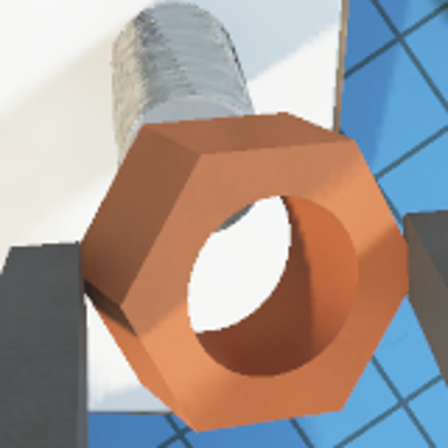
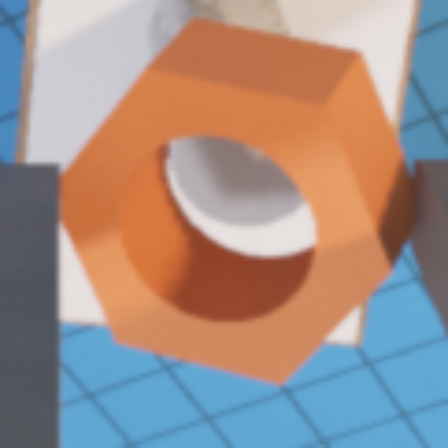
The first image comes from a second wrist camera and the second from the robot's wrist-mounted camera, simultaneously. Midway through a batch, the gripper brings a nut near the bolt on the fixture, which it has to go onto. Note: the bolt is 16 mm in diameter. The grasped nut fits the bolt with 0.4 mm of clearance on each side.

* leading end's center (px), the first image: [211, 248]
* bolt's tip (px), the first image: [193, 168]
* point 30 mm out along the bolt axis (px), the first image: [214, 278]
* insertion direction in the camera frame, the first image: [0.01, -0.41, 0.91]
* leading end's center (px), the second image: [258, 168]
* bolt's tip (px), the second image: [250, 155]
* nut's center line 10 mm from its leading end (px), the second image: [227, 213]
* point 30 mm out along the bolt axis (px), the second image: [285, 283]
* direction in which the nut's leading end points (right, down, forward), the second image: [0.37, -0.43, 0.83]
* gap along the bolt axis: 13.4 mm
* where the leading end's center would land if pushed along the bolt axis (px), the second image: [244, 118]
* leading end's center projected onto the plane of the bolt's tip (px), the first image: [202, 201]
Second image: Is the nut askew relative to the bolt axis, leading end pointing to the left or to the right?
right
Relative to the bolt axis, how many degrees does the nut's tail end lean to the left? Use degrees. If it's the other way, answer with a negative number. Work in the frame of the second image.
21
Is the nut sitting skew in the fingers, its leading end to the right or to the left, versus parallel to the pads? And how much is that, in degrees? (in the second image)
21 degrees right
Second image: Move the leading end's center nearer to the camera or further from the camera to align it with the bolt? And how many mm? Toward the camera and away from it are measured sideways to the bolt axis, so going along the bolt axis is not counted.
3.7 mm further
